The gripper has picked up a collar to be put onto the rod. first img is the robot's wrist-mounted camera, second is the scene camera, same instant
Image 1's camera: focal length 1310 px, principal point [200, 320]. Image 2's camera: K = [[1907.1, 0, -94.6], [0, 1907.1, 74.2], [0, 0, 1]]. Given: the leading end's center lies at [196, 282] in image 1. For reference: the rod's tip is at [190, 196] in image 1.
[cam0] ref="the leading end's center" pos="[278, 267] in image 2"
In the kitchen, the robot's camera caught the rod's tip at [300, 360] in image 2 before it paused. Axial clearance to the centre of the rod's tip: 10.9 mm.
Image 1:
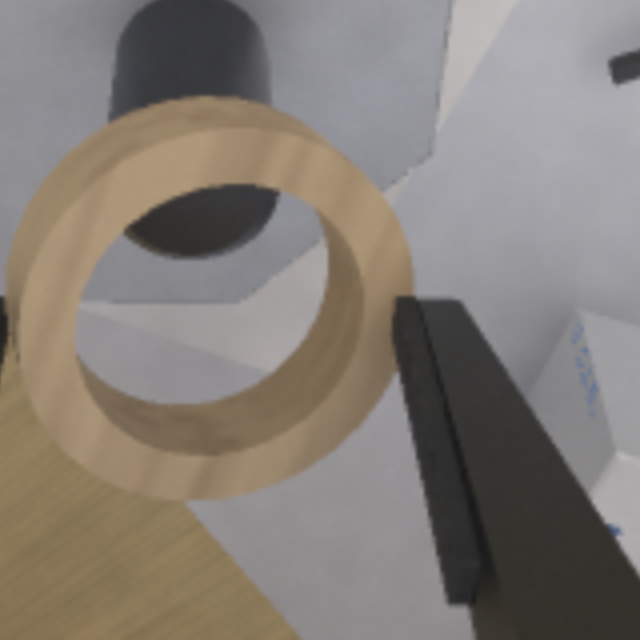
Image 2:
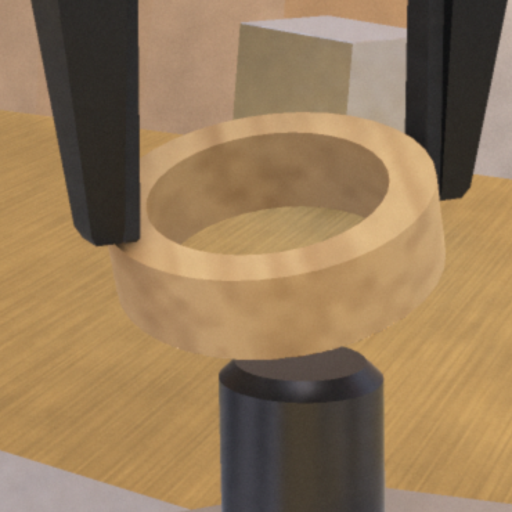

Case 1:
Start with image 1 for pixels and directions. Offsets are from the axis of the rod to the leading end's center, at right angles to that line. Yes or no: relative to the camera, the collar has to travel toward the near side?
Yes

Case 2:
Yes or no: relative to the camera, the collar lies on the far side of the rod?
Yes

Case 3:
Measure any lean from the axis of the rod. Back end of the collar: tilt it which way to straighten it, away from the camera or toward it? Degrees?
Away from the camera, 12°

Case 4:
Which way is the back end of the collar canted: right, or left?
It's canted right.

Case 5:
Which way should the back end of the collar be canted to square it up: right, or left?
It should be canted left.
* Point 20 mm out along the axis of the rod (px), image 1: [189, 304]
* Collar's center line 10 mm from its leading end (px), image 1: [220, 322]
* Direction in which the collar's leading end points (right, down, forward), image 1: [-0.24, -0.42, 0.88]
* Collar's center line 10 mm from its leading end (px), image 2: [266, 196]
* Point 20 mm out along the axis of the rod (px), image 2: [297, 200]
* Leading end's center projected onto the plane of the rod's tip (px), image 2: [279, 352]
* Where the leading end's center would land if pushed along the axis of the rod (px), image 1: [196, 225]
